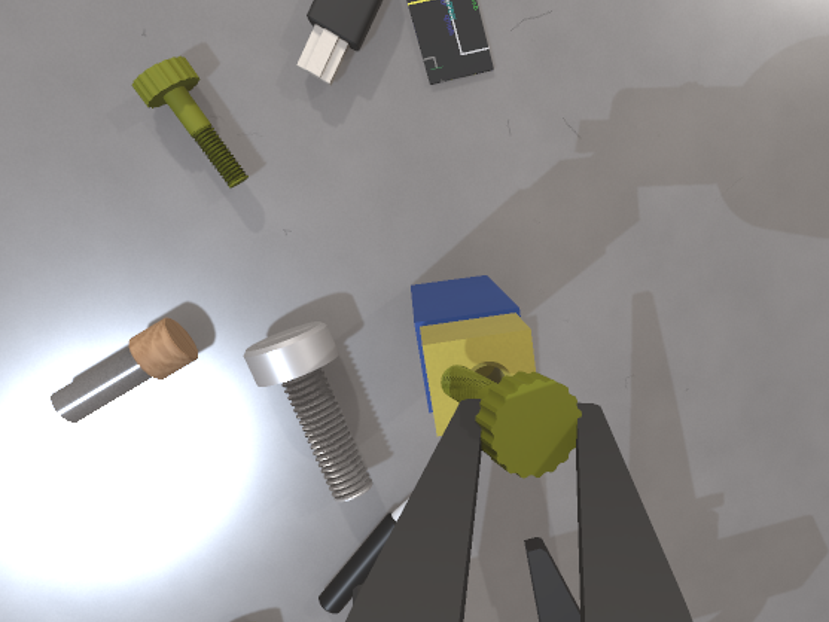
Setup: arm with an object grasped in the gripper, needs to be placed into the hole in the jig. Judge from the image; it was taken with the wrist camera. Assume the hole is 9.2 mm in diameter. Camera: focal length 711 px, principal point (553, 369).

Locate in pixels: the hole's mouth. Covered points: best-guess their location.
(488, 384)

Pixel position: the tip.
(456, 380)

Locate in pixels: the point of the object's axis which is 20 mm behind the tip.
(491, 401)

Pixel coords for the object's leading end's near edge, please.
(450, 366)

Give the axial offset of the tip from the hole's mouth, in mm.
10.8

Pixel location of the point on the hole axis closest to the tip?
(494, 396)

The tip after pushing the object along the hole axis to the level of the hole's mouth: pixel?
(452, 369)

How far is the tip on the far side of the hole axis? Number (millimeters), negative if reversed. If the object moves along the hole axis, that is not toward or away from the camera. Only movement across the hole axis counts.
-6.9

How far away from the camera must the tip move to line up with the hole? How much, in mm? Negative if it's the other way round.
6.9

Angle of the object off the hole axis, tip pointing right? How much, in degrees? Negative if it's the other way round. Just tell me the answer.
-17

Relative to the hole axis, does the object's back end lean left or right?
right

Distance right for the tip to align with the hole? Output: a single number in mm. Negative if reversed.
7.1

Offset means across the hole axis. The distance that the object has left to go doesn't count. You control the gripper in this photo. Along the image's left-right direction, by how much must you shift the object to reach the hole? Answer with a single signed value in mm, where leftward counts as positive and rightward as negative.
-7.1 mm
